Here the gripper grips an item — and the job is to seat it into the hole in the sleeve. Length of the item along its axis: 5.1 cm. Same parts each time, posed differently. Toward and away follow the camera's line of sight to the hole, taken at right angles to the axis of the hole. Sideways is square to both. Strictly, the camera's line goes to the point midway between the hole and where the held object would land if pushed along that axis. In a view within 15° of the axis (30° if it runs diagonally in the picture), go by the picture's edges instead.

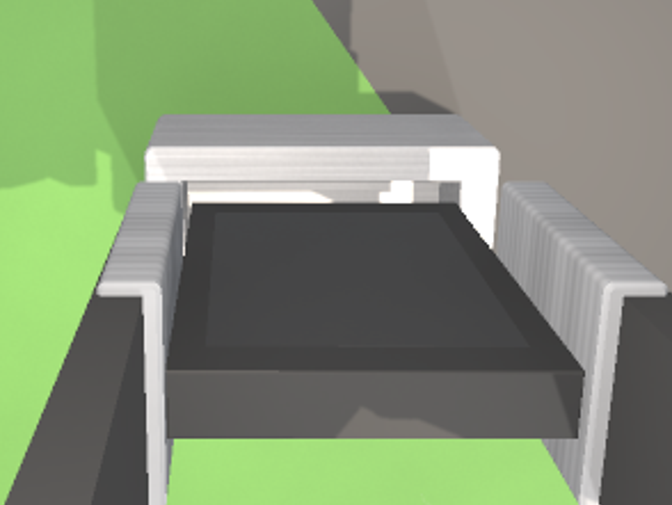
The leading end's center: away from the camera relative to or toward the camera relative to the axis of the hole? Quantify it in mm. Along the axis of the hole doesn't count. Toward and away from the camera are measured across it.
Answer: away, 0.1 mm

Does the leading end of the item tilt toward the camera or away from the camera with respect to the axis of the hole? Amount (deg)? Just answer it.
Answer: 0°

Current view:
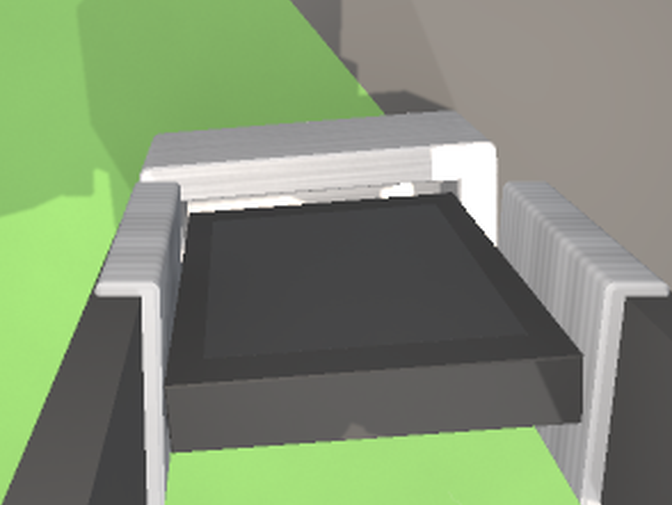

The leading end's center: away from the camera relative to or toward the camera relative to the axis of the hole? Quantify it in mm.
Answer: toward, 1.1 mm

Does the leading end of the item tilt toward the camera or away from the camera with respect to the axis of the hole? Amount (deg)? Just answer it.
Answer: 0°

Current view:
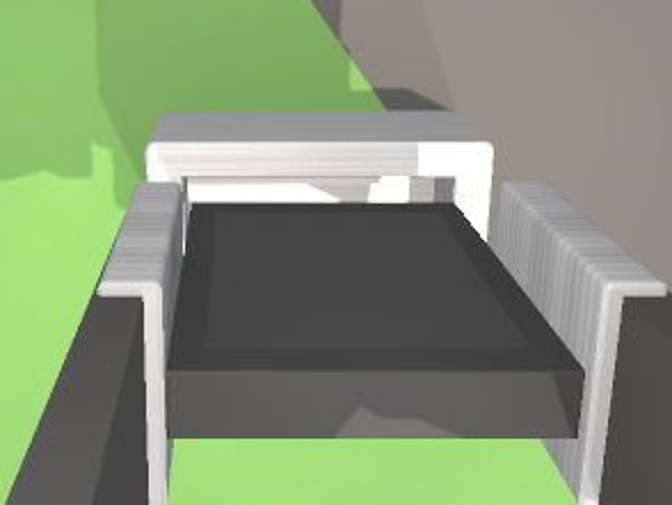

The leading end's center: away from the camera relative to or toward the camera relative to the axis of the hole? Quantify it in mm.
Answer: 0.0 mm

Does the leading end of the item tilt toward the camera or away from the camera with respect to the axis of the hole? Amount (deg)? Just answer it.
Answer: 0°

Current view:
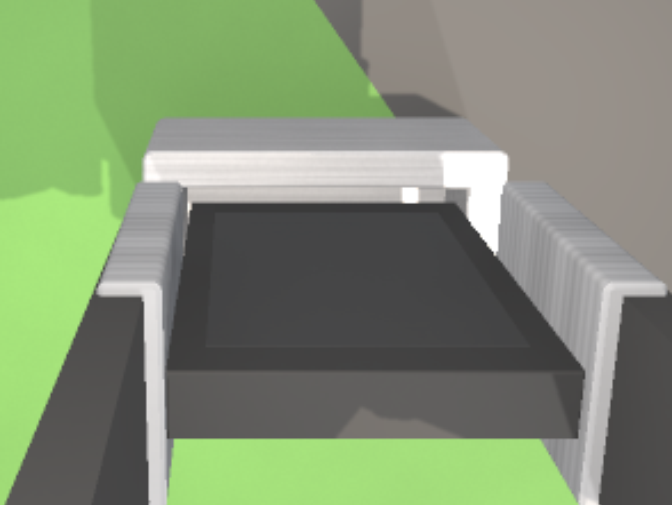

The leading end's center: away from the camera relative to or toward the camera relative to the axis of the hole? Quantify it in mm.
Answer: away, 0.3 mm

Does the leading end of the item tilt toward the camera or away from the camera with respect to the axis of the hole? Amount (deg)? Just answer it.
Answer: 0°

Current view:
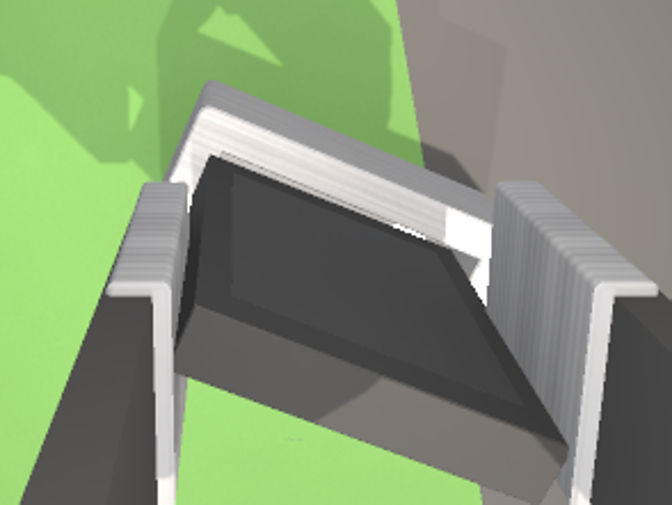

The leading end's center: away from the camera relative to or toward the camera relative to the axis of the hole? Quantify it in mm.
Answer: toward, 3.7 mm

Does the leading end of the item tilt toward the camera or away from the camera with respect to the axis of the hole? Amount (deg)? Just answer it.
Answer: toward, 1°

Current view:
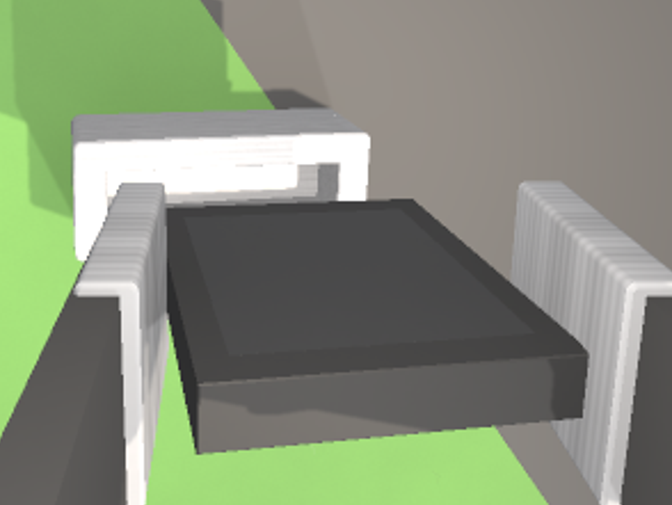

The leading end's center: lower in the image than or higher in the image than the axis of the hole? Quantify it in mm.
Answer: higher, 4.6 mm

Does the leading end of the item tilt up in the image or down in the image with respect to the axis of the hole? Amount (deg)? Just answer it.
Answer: 0°

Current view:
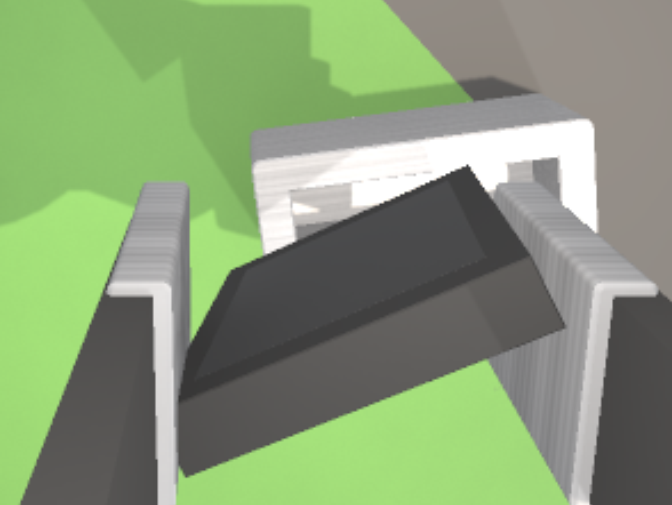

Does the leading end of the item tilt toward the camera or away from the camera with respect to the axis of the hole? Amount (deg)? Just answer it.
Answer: away, 10°

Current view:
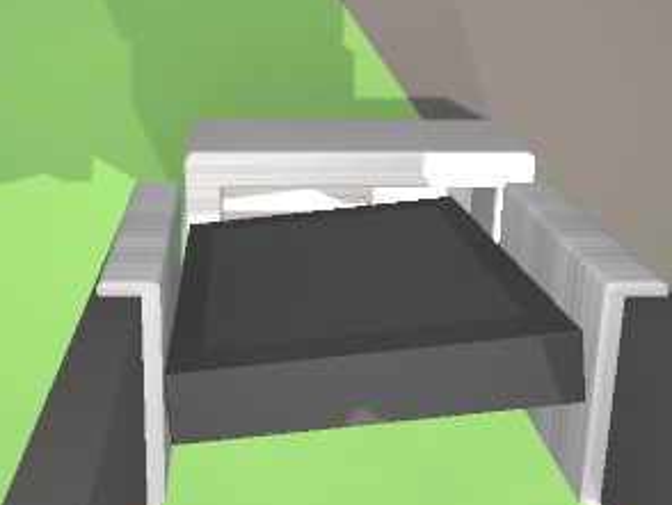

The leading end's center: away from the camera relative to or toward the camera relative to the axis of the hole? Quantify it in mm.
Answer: toward, 2.3 mm

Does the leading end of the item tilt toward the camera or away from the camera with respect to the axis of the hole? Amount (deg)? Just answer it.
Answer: away, 4°
